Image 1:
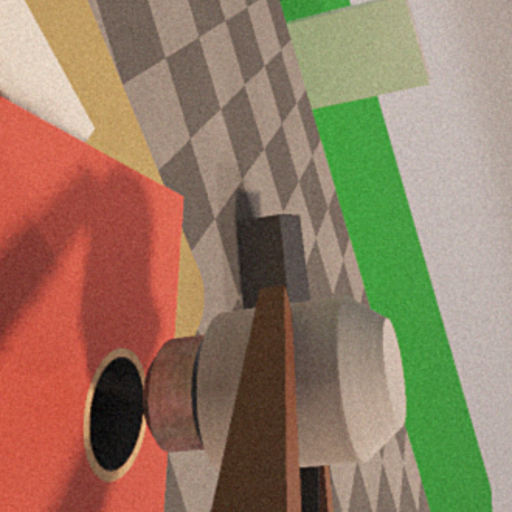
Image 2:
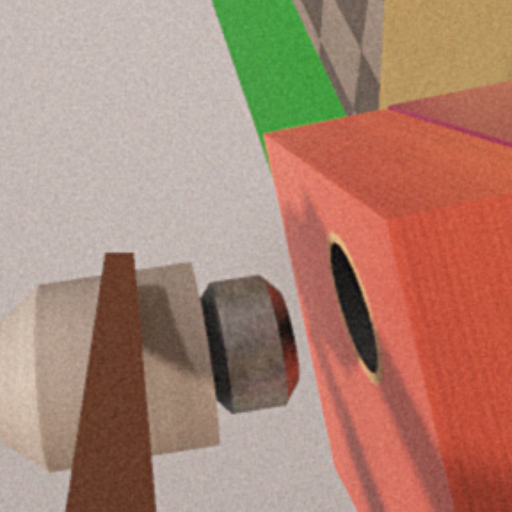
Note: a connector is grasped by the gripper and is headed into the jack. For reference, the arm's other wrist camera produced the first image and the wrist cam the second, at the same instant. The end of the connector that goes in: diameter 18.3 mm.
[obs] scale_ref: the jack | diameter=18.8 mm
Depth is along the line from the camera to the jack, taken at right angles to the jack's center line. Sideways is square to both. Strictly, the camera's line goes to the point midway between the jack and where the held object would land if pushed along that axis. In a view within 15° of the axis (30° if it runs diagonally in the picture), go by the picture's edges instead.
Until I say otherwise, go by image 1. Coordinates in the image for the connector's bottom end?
(159, 394)
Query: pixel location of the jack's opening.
(118, 411)
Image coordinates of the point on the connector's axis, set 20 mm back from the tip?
(255, 384)
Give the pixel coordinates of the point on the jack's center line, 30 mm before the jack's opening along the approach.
(254, 399)
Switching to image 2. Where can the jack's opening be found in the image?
(352, 305)
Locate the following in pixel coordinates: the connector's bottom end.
(287, 335)
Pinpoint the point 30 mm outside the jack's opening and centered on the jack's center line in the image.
(172, 345)
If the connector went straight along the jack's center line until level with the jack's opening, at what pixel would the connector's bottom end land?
(353, 320)
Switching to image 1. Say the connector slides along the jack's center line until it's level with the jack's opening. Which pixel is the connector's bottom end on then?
(110, 398)
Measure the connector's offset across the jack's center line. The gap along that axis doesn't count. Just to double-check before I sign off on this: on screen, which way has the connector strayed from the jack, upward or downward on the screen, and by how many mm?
Upward, 2.2 mm
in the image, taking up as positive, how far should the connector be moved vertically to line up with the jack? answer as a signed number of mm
-2.2 mm
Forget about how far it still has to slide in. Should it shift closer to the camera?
No
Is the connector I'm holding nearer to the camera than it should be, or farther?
It's nearer than it should be.
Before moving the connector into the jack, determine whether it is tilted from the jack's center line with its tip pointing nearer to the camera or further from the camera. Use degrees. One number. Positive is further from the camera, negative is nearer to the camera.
-3
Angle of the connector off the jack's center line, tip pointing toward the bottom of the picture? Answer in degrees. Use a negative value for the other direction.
0
